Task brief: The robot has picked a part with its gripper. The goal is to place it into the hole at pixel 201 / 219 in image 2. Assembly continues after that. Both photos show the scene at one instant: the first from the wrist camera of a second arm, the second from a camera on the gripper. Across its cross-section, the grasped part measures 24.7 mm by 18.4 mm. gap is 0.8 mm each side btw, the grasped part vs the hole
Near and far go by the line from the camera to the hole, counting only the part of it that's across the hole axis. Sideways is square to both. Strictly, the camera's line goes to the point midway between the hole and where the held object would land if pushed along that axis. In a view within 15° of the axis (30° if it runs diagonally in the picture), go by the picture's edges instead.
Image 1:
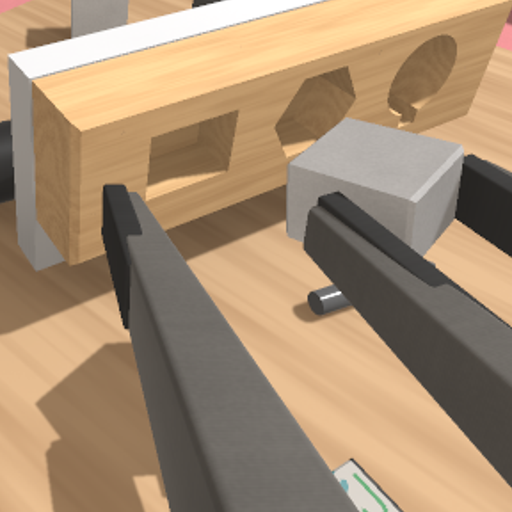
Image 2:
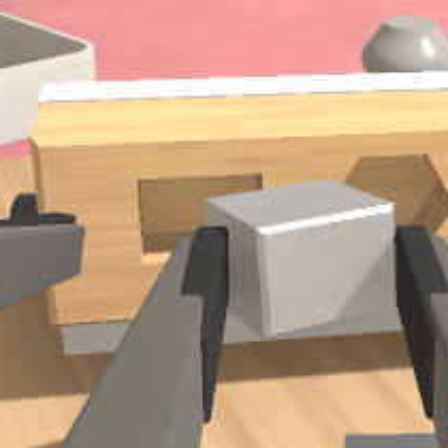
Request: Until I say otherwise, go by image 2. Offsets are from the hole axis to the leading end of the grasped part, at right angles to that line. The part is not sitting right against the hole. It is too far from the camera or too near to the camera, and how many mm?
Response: Too near to the camera, by 7.8 mm.

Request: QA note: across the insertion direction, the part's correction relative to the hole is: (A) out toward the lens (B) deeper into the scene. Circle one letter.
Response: B

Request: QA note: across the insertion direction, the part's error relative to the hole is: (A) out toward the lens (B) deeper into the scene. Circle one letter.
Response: A

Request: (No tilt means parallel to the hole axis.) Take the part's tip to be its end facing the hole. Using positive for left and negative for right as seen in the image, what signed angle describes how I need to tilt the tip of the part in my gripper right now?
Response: -18°

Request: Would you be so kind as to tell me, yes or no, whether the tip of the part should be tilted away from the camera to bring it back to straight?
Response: No

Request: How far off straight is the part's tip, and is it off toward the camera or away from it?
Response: 10°, away from the camera

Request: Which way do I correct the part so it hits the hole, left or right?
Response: left

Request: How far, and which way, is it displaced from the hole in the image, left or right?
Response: 12.9 mm right

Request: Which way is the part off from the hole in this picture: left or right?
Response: right
